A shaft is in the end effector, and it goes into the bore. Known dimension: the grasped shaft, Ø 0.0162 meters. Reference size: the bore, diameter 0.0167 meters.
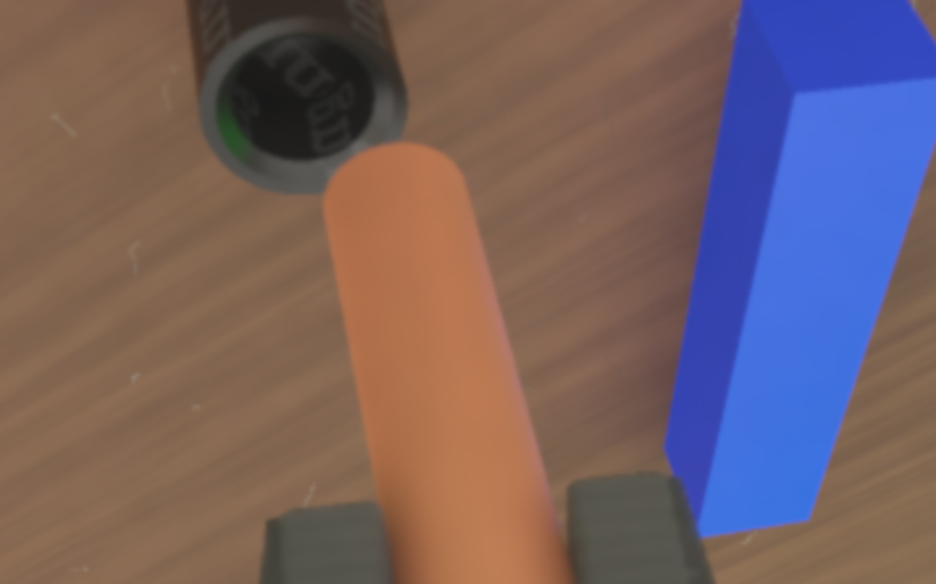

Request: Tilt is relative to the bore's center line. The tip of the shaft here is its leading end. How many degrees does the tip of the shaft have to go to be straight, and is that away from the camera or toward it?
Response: 2°, away from the camera
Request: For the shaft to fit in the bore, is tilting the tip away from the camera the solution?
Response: Yes
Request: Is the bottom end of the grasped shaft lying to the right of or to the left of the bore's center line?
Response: Right
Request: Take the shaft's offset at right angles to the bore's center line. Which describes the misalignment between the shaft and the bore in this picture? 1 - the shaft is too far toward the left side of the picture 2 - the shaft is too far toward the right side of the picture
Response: 2
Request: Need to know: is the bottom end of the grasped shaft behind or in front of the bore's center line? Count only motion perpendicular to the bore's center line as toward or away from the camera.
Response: Behind
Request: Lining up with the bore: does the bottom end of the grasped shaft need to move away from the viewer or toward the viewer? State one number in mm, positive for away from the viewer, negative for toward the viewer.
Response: -4.6
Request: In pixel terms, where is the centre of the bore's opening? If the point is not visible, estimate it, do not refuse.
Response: x=305, y=111
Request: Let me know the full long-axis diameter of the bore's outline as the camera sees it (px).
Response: 146 px
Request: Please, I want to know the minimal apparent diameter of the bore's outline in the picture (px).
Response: 124 px
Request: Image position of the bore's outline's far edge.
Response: x=319, y=169
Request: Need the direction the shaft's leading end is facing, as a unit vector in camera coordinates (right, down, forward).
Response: [-0.21, -0.82, 0.54]
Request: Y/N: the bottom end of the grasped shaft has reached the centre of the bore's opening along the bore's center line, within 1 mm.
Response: No
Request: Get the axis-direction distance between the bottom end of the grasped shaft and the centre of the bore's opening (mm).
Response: 12.6 mm
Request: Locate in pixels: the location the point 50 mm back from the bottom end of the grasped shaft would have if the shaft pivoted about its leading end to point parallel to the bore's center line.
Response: x=480, y=558
